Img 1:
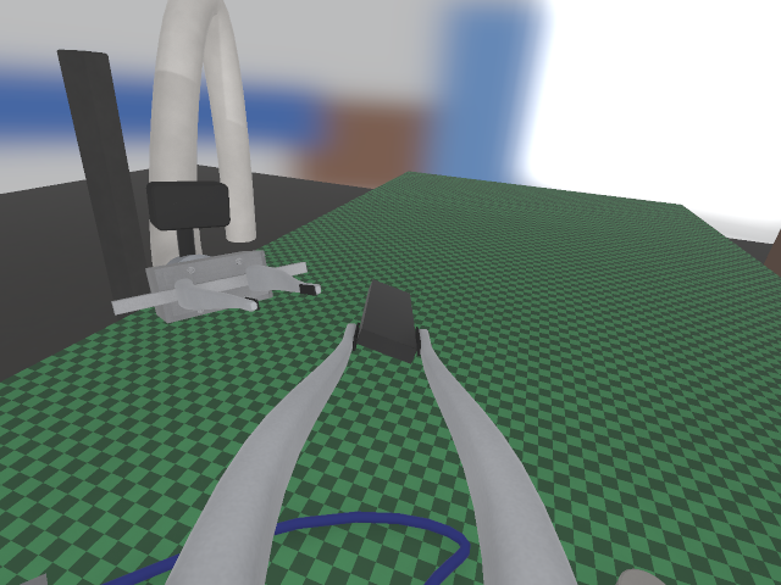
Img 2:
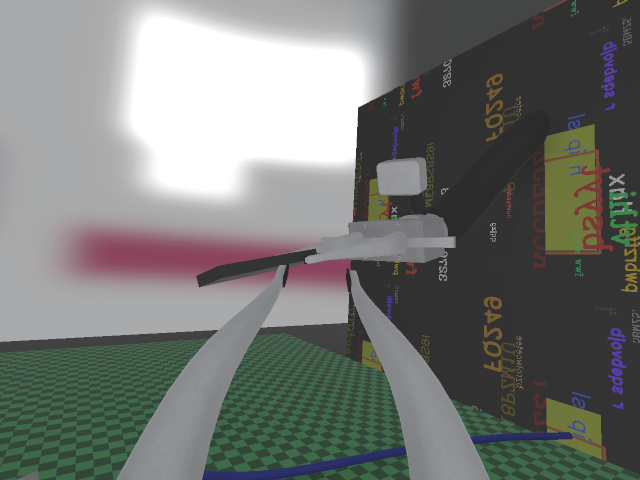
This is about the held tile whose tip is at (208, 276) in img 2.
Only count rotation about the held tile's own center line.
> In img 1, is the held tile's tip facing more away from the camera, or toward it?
Away
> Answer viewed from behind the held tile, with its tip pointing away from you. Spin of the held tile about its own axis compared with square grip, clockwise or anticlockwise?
Clockwise
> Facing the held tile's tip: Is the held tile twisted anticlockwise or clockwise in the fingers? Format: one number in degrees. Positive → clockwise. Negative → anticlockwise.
-17.3
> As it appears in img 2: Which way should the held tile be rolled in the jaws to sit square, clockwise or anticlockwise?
Clockwise
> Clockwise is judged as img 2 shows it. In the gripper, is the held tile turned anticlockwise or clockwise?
Anticlockwise
